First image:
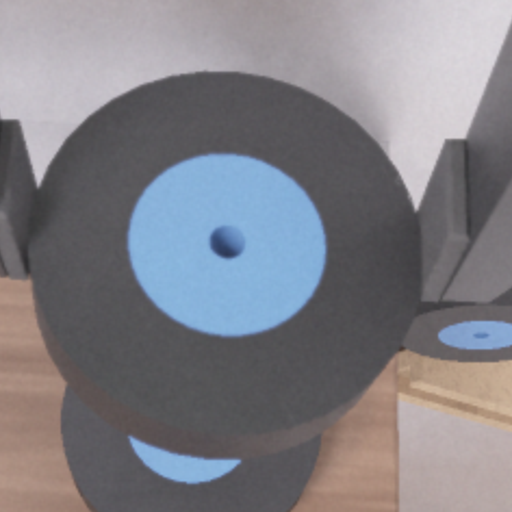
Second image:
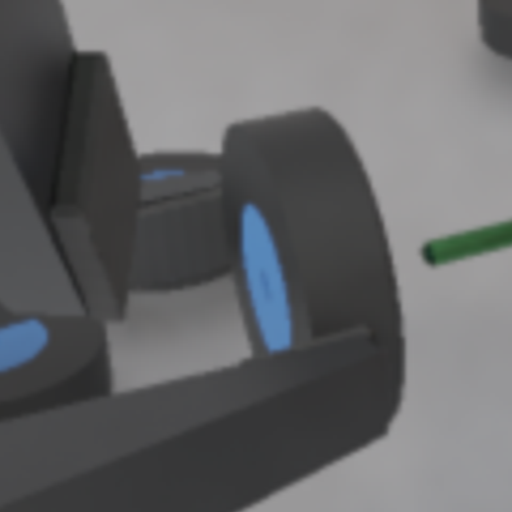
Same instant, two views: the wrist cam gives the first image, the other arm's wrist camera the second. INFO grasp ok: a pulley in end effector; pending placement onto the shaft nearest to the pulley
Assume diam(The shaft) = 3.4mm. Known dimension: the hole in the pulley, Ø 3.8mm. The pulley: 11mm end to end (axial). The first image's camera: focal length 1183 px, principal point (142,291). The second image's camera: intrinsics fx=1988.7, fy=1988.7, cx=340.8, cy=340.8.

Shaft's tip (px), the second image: (424,255)
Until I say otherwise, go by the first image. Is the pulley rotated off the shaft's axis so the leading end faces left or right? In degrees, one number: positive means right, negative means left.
-4
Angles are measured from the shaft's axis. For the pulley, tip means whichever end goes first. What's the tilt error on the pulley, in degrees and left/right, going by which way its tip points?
4° left
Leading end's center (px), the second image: (352,267)
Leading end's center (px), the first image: (215,282)
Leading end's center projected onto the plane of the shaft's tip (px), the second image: (419,250)
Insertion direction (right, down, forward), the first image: [0.02, 0.37, 0.93]
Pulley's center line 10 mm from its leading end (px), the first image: (226,246)
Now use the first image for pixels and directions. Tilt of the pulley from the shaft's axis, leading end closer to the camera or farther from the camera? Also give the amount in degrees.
0 degrees
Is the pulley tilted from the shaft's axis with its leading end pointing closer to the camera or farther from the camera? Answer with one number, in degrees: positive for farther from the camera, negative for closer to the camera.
0
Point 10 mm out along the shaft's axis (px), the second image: (349,274)
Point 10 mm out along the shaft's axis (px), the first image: (203,277)
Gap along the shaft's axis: 9 mm
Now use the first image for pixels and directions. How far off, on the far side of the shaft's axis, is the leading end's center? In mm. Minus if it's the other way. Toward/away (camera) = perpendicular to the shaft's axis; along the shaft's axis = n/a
0
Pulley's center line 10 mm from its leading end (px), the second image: (274,284)
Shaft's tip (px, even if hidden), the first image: (200,310)
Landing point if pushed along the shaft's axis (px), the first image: (212,311)
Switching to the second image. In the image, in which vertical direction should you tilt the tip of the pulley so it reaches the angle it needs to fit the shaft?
Up
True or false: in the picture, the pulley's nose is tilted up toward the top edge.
False
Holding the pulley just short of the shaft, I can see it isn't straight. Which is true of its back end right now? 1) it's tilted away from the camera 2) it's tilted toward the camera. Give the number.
1
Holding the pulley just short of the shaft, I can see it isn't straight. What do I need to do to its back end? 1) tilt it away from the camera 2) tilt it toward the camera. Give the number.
2
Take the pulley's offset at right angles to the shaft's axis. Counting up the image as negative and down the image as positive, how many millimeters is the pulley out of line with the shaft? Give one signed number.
-1 mm
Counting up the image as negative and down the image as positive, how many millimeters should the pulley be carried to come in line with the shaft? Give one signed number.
+1 mm
